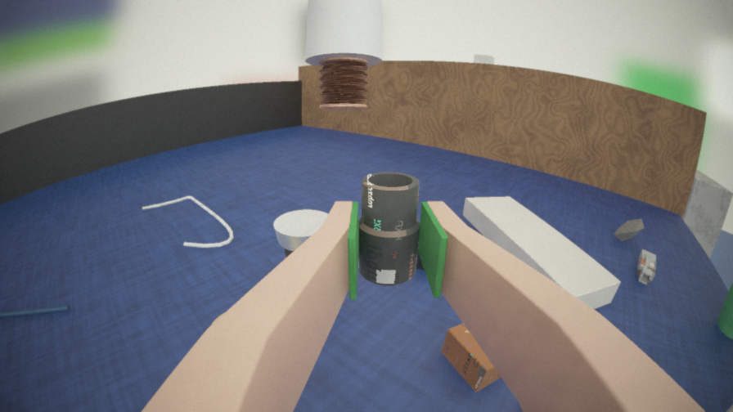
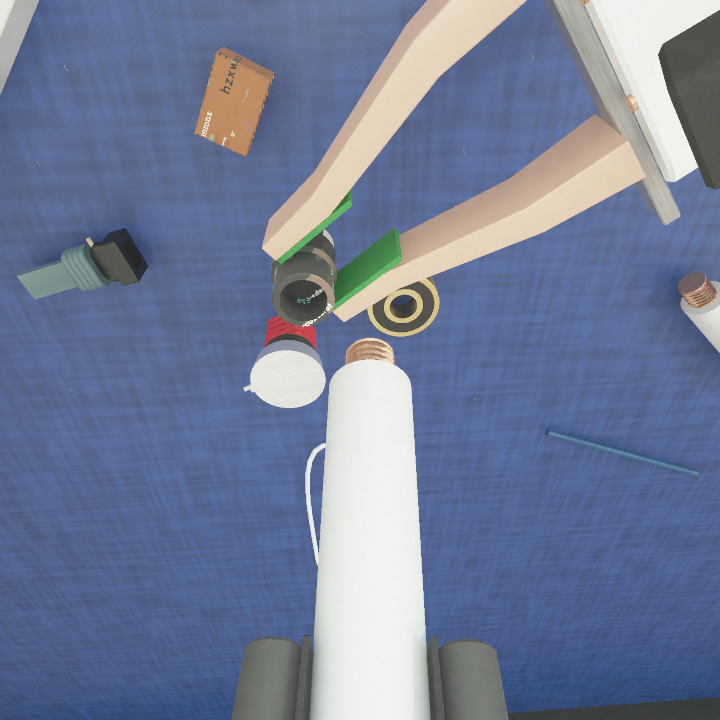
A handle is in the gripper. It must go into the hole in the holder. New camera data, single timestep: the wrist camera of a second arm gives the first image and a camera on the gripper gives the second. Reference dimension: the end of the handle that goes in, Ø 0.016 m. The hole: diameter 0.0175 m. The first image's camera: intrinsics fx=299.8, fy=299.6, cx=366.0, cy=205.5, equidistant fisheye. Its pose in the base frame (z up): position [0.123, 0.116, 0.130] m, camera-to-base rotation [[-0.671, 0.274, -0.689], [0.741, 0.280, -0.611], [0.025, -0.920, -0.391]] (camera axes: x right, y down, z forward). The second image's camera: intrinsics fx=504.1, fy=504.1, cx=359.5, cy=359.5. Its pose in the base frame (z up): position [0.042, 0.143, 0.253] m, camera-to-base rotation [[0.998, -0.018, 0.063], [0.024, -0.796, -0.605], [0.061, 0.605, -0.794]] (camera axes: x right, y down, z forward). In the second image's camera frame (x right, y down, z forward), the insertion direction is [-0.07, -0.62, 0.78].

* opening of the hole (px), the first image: (390, 179)
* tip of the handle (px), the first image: (343, 108)
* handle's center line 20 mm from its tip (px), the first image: (343, 48)
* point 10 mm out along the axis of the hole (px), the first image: (391, 154)
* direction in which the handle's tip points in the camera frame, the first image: [-0.01, 0.96, 0.28]
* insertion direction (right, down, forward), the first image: [0.00, 0.92, 0.39]
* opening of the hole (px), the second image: (303, 301)
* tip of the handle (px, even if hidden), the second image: (370, 354)
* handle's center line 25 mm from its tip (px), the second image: (370, 412)
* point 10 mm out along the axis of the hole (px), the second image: (303, 316)
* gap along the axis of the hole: 28.6 mm
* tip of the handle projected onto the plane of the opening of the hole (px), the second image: (363, 307)
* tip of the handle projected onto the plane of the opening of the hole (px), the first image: (345, 192)
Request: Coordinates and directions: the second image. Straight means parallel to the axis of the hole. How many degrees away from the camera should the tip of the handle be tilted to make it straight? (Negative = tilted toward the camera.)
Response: 4°
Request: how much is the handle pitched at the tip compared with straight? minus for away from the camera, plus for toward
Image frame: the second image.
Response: +4°
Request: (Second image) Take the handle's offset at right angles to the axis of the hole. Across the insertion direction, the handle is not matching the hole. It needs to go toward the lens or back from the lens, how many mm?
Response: Toward the lens, 3.9 mm.
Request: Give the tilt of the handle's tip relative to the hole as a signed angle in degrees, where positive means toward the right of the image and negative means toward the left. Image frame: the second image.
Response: +5°
